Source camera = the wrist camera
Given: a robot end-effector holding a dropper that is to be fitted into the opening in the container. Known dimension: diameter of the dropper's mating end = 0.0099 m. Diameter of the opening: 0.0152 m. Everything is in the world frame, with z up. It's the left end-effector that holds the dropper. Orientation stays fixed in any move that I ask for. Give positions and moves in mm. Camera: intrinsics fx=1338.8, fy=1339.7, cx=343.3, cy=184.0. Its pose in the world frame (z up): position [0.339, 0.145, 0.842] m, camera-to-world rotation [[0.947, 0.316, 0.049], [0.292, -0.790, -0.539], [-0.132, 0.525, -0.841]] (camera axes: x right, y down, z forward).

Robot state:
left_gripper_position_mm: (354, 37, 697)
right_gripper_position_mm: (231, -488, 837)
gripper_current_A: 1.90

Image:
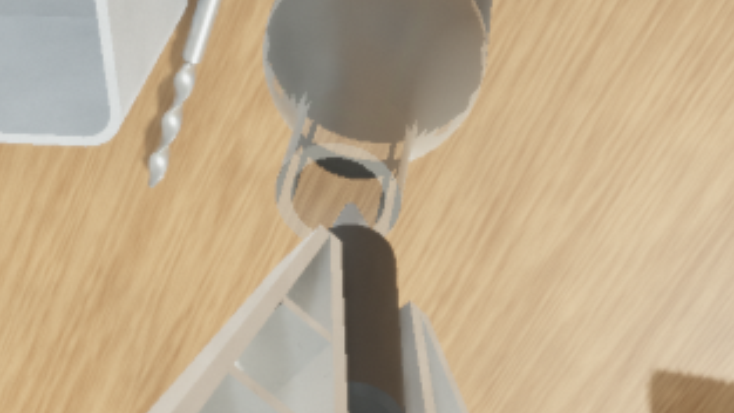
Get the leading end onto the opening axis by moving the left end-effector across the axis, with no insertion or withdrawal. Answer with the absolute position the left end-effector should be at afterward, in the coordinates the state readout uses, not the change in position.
(352, 33, 697)

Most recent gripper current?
1.90 A
